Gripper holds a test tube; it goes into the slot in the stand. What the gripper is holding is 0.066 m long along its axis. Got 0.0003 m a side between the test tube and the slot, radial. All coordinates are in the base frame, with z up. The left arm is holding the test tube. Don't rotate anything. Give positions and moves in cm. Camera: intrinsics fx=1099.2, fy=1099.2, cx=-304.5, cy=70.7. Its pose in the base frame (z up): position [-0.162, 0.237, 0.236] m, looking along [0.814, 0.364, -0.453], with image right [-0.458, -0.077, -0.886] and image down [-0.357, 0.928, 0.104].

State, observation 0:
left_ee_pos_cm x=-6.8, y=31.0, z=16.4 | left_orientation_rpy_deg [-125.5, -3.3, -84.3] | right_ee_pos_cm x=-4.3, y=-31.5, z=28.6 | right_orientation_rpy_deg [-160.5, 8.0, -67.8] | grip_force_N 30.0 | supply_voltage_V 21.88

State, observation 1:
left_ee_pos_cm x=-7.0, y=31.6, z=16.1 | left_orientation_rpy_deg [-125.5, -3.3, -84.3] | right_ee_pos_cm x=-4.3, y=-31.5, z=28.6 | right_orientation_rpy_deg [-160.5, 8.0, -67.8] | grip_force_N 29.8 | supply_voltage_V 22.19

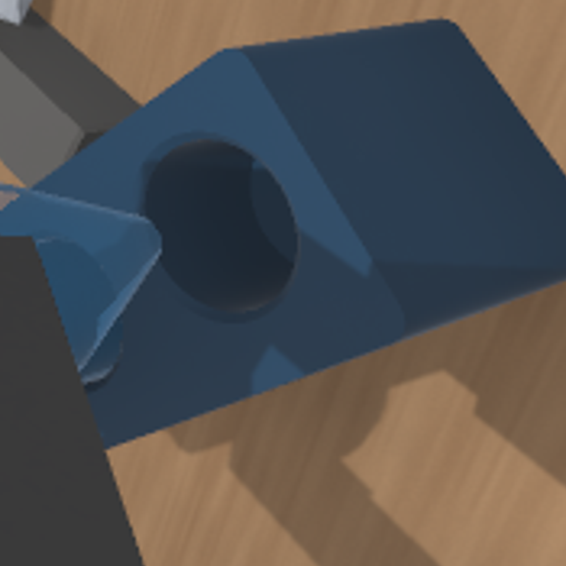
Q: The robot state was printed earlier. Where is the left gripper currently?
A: x=-7.0, y=31.6, z=16.1
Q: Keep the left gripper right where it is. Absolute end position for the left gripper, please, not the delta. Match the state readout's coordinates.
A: x=-7.0, y=31.6, z=16.1
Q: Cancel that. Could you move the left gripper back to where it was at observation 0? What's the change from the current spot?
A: x=0.2, y=-0.6, z=0.3
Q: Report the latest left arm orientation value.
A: [-125.5, -3.3, -84.3]
